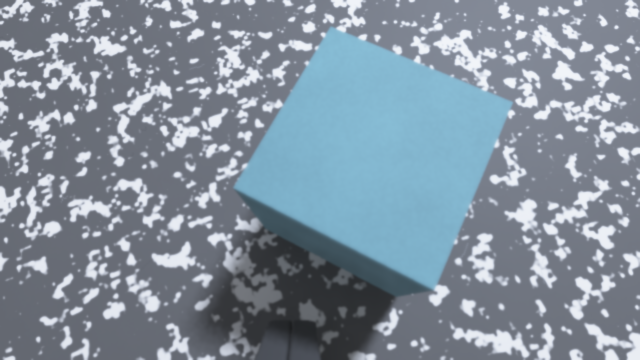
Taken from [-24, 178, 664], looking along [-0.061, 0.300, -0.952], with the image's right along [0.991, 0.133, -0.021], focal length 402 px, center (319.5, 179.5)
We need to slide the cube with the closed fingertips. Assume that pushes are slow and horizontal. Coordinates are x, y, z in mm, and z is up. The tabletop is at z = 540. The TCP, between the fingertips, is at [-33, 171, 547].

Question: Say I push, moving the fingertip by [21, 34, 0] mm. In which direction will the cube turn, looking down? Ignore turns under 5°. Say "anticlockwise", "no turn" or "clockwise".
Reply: anticlockwise

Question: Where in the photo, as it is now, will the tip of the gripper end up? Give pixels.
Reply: [380, 215]

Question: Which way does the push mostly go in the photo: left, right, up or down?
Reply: up

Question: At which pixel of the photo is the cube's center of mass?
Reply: [367, 176]

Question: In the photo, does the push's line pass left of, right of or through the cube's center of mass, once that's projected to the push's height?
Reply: Right of it
